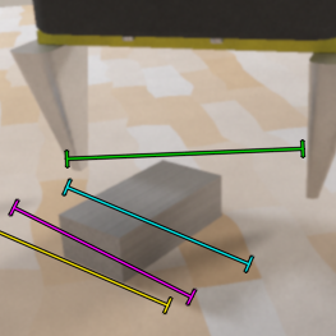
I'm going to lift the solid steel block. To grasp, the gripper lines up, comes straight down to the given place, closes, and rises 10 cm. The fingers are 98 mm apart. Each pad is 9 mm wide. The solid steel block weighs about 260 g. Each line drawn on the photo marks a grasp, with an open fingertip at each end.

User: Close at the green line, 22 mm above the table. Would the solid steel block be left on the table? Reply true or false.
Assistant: true
